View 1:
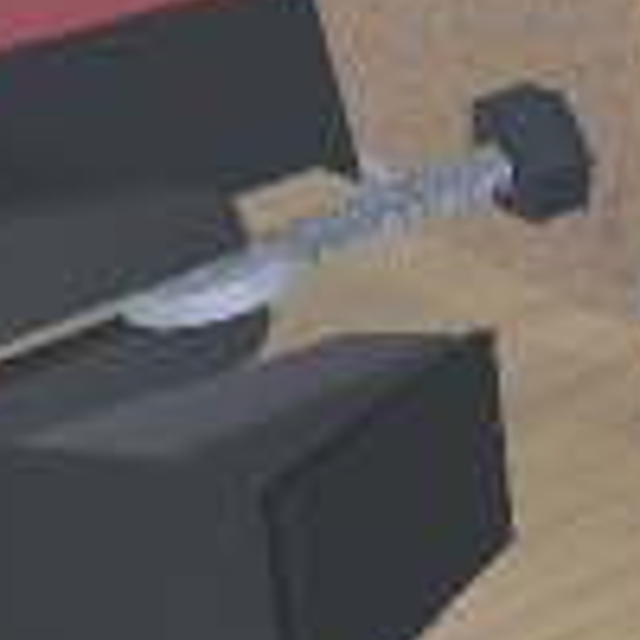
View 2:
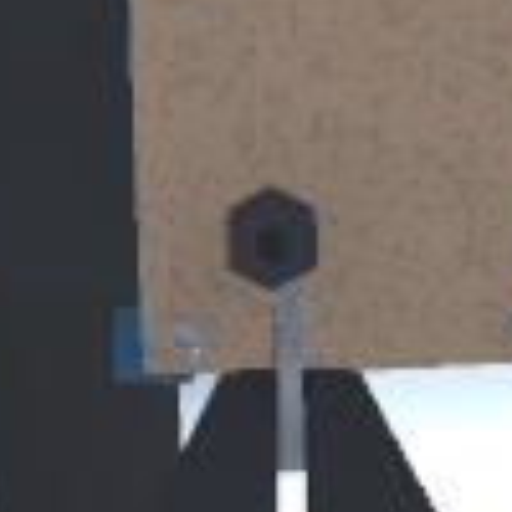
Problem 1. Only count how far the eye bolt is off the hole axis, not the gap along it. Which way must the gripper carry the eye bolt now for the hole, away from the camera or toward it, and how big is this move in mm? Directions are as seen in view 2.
Toward the camera, 5.6 mm.
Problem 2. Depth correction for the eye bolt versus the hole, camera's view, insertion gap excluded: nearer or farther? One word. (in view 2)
nearer
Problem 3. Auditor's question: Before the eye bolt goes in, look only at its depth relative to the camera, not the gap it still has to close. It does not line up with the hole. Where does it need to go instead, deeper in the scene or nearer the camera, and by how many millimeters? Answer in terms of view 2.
Nearer the camera, 5.6 mm
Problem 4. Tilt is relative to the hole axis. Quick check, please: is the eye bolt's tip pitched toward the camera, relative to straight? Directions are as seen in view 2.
Yes
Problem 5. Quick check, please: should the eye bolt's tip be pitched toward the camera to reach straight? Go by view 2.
No
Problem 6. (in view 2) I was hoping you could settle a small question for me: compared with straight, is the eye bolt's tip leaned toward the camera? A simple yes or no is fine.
Yes
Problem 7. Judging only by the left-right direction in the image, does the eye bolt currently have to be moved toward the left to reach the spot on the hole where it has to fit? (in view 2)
Yes
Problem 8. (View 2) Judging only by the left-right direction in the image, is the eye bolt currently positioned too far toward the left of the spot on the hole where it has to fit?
No
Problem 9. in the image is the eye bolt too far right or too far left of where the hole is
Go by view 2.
too far right
